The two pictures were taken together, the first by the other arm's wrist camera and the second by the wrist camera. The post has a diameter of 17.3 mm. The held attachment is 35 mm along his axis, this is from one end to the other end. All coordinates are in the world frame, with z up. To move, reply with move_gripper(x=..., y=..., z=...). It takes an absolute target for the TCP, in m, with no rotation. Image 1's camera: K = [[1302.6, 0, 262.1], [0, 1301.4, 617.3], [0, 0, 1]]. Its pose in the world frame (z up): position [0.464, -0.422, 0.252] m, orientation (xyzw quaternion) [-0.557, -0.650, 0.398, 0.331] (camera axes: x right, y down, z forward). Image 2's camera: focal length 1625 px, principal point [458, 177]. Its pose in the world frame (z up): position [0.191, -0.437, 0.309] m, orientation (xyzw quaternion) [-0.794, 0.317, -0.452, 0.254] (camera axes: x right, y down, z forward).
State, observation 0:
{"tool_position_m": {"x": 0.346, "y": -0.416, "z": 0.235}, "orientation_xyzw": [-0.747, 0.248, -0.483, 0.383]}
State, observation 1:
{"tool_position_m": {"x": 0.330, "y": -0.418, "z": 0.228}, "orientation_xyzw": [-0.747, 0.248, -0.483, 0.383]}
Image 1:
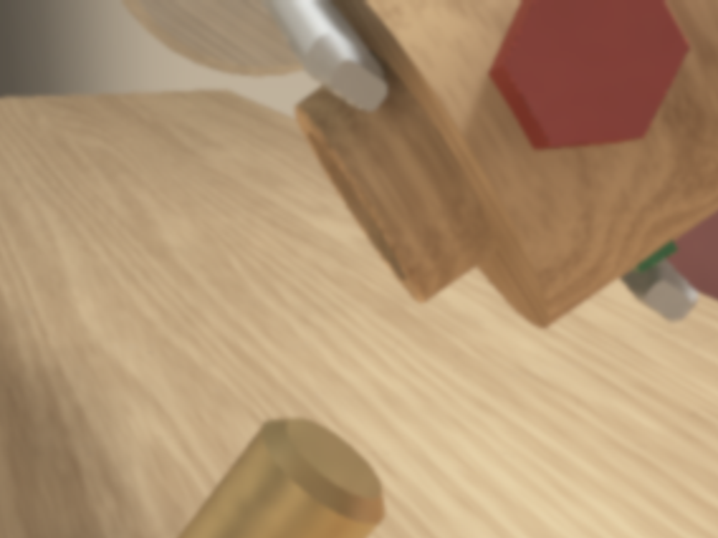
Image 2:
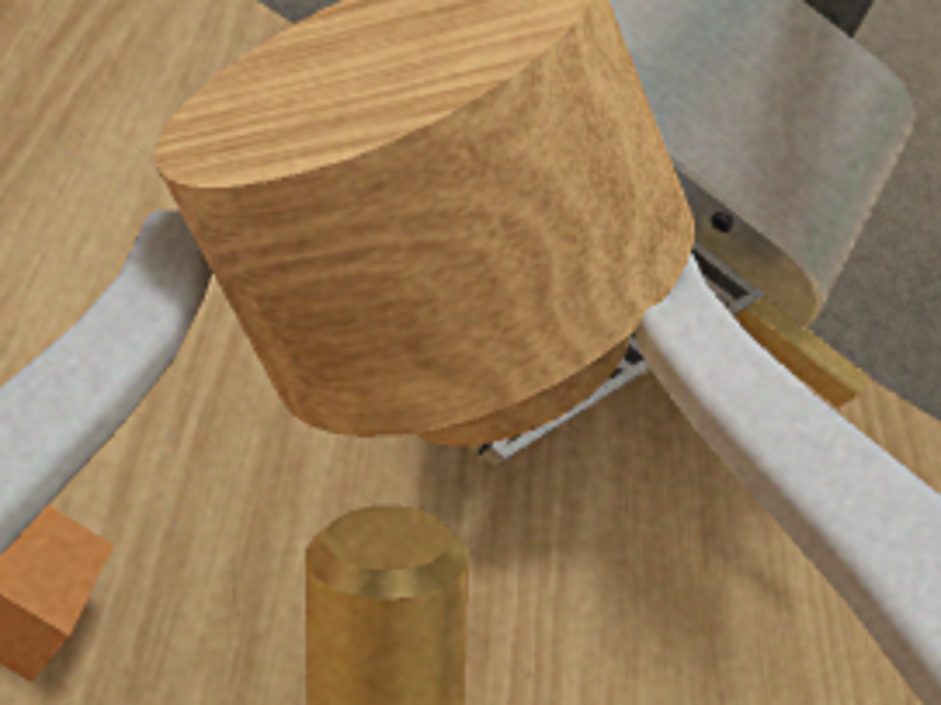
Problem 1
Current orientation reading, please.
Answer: [-0.747, 0.248, -0.483, 0.383]

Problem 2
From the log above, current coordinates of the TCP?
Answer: {"x": 0.330, "y": -0.418, "z": 0.228}
